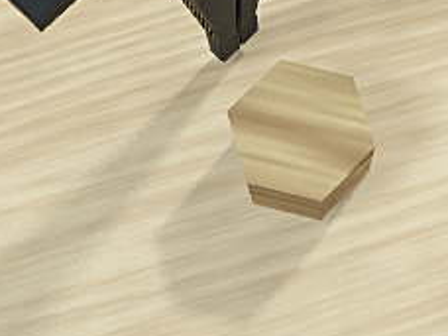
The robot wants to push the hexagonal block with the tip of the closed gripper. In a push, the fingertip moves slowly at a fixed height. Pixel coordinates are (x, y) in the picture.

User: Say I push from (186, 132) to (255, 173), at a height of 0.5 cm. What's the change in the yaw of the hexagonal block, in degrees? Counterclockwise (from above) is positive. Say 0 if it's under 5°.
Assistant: 16
